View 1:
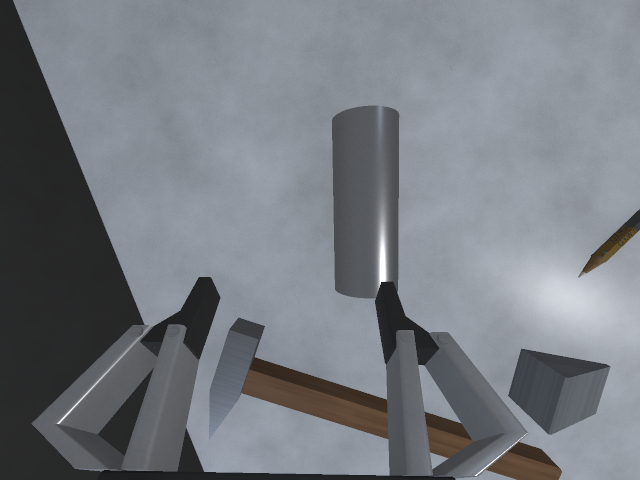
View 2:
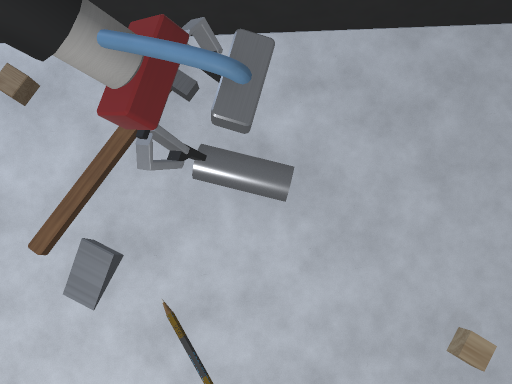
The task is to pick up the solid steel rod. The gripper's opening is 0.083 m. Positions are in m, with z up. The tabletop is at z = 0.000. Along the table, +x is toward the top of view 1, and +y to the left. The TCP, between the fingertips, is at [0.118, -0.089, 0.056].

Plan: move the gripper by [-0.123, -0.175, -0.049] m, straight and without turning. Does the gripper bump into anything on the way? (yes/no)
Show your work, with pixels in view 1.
Path of the gripper's tip: [297, 290] to [536, 431]
Height above the table: 0.056 m to 0.007 m
After 0.135 m, a finger hits the plastic wedge at [549, 428].
Answer: yes

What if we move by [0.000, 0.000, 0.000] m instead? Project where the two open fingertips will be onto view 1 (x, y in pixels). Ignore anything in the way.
[216, 288] and [377, 291]

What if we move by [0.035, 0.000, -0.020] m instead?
[227, 219] and [371, 223]
